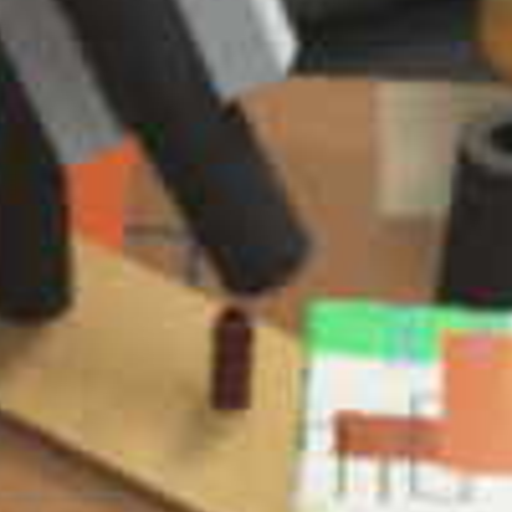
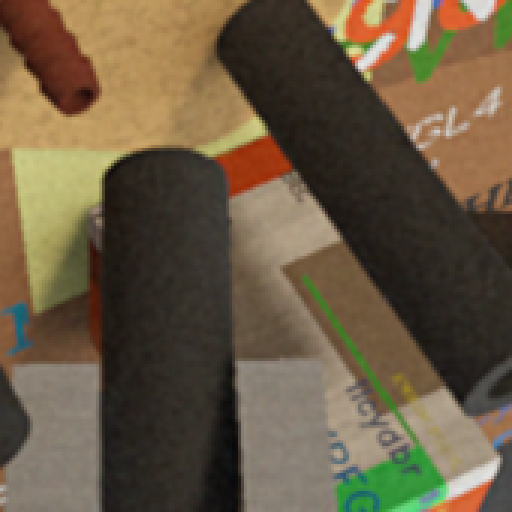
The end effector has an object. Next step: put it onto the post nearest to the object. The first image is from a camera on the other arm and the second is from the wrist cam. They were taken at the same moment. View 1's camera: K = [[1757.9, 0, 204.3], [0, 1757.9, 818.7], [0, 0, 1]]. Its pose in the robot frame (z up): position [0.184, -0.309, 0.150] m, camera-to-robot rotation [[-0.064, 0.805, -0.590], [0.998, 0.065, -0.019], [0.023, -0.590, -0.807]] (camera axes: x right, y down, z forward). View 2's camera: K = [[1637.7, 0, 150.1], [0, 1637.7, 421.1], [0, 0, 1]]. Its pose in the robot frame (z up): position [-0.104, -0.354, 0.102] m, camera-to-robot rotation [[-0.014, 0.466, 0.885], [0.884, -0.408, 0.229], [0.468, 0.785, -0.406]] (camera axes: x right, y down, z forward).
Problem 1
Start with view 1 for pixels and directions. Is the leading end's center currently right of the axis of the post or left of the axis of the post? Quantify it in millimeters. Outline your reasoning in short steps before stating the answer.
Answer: Leading end at [266, 263], post at [234, 316]
Gap along the axis ≈ 9.6 mm
Pushed straight on, it lands at [262, 332]
Its miss has a component of 29.3 px right
Scale that way ≈ 8.43 px/mm
Offset = 29.3 / 8.43 = 3.5 mm
So: 3.5 mm right

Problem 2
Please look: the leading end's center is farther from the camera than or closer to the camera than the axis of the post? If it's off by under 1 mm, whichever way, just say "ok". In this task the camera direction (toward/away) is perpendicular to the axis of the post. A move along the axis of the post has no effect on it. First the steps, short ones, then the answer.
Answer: View 1: leading end at [266, 263], post at [234, 316]
View 2: leading end at [164, 179], post at [80, 99]
Let g be the gap along the axis, d the offset away from view 1's camera, and s the offset to the right in view 1
s ≈ 3.5 mm
In view 1 it looks 5.9 mm out along the axis: 0.79 g + 0.61 d - 0.01 s = 5.9
In view 2 it looks 10.0 mm out along the axis: 0.82 g - 0.54 d + 0.18 s = 10.0
Solving: g = 9.6 mm, d = -2.7 mm
So: closer

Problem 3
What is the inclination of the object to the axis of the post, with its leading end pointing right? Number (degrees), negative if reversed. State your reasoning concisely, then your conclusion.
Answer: Leading end at [266, 263]
30 mm back along its center line: [144, 43]
If it were straight, that would be at [282, 10]
The difference has a component of 136.4 px left
At about 9.94 px/mm, that's 136.4 / 9.94 = 13.7 mm
Its rear end leans asin(13.7 / 30) = 27° that way, so its leading end points right
So: 27
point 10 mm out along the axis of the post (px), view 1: [237, 244]
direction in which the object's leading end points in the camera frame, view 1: [0.44, 0.51, 0.74]
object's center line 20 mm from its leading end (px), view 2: [167, 380]
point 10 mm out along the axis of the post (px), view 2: [131, 180]
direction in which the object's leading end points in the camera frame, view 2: [-0.01, -0.91, 0.42]
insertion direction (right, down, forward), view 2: [-0.47, -0.78, 0.41]
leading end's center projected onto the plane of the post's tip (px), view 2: [115, 103]
